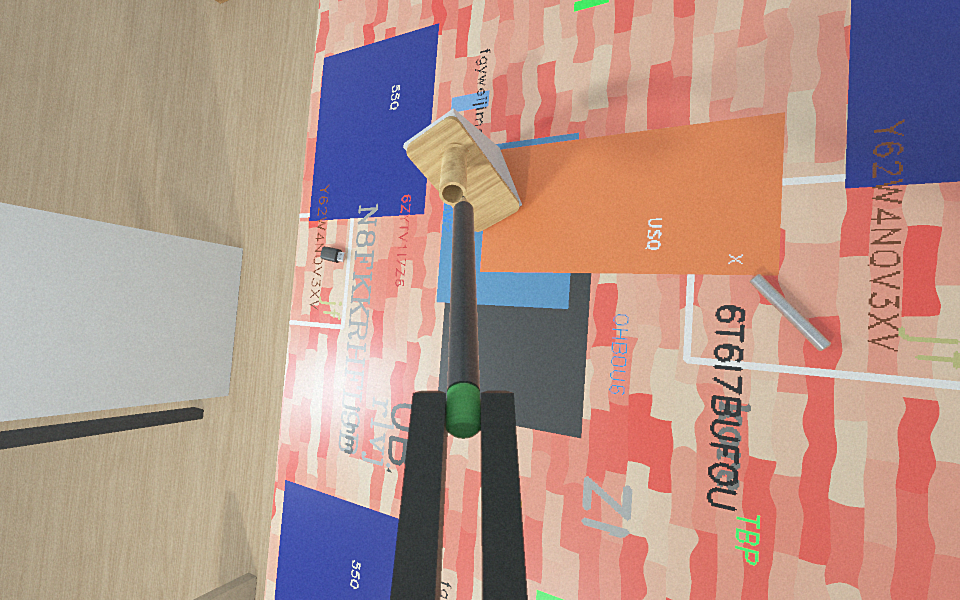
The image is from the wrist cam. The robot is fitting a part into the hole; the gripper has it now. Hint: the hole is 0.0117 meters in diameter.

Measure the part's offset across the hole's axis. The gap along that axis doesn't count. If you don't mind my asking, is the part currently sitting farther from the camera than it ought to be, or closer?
closer

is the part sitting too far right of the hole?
yes

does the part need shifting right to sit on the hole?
no

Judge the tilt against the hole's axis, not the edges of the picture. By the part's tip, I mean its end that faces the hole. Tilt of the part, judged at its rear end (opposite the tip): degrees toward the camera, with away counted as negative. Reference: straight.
6°
